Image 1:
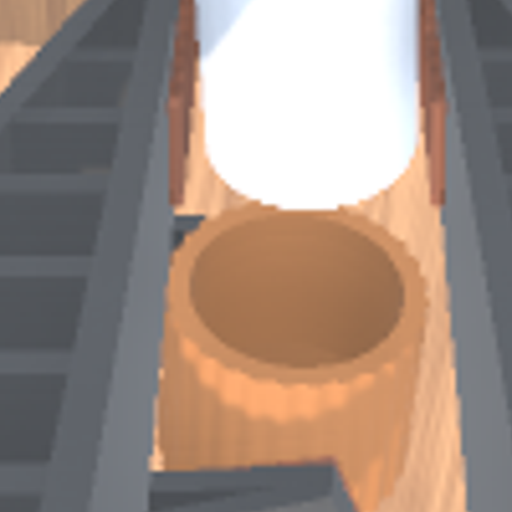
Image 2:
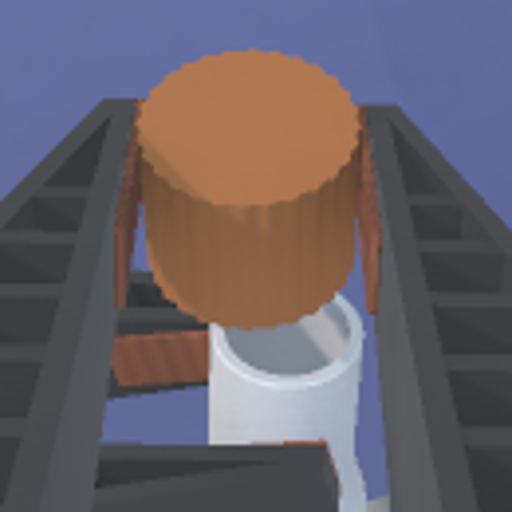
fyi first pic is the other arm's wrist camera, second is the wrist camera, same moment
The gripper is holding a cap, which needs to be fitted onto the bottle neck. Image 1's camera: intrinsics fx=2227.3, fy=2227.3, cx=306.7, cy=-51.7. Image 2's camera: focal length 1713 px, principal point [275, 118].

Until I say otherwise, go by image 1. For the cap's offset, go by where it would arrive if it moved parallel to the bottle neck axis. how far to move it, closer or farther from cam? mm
farther, 3.9 mm

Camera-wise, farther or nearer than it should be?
Nearer

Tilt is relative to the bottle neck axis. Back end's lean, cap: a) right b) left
b

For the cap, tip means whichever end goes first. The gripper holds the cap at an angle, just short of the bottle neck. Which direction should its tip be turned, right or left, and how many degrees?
Left, 6 degrees

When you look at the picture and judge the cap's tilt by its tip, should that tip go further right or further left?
The tip should go further left.

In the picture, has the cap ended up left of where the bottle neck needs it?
Yes

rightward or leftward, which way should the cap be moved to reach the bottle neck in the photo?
rightward

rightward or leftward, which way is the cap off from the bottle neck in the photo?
leftward
